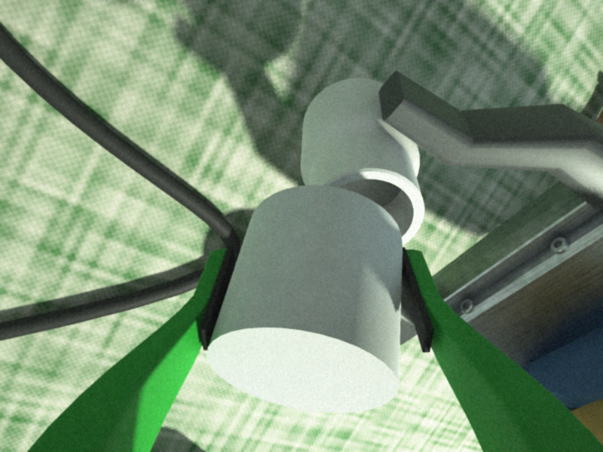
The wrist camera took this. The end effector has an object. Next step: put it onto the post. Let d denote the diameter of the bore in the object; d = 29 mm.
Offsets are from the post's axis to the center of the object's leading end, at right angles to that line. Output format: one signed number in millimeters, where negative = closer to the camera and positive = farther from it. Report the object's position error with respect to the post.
-2
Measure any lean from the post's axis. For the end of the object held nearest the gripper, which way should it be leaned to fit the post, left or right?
right
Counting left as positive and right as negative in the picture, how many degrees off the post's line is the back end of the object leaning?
9°
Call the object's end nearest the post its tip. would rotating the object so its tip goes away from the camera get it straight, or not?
yes
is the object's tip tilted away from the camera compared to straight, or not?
no
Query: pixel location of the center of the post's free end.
[365, 217]
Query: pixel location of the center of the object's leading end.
[324, 240]
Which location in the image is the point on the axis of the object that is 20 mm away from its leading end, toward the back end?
[310, 318]
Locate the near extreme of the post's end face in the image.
[364, 171]
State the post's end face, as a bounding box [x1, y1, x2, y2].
[310, 171, 421, 256]
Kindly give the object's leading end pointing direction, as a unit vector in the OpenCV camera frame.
[0.17, -0.74, 0.65]
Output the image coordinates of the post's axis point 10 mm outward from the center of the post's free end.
[369, 246]
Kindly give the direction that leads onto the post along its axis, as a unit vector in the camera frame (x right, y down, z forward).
[0.03, -0.66, 0.75]
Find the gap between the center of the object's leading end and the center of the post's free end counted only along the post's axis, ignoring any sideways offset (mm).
9 mm
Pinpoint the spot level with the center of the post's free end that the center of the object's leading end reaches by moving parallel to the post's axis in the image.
[324, 214]
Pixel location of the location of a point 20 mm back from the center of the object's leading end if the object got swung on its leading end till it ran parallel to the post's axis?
[325, 312]
